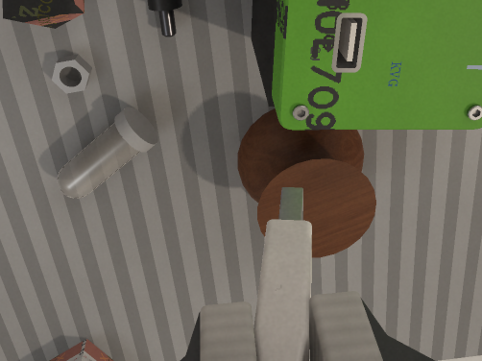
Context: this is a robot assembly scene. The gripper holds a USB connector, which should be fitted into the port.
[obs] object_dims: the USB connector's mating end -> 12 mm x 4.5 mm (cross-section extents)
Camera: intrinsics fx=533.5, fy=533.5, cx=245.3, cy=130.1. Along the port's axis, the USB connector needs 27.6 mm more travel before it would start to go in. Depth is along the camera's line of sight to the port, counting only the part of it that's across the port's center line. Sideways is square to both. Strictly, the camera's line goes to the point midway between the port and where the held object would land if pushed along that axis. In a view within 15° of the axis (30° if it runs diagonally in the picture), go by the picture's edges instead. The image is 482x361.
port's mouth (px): [349, 43]
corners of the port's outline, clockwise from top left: [341, 17], [362, 17], [356, 68], [335, 68]
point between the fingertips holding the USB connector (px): [281, 342]
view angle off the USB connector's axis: 43°
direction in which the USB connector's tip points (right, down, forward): [0.12, -0.56, 0.82]
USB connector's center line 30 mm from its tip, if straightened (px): [319, 313]
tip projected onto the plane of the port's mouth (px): [277, 146]
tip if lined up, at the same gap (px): [383, 87]
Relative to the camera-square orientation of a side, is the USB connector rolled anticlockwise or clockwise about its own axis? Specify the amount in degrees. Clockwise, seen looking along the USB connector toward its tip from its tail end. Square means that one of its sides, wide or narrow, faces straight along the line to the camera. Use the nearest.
anticlockwise, 4°
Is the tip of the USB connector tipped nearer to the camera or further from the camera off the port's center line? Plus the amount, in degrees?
nearer, 2°
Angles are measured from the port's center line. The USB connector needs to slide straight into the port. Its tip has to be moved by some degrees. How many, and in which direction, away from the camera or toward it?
2 degrees, away from the camera.
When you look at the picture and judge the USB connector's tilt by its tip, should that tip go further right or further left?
The tip should go further left.
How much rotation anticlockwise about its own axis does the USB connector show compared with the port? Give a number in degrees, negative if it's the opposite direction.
5
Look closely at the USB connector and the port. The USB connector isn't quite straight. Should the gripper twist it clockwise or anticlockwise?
clockwise
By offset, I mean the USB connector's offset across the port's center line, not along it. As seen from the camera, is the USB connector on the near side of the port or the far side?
far
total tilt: 13°
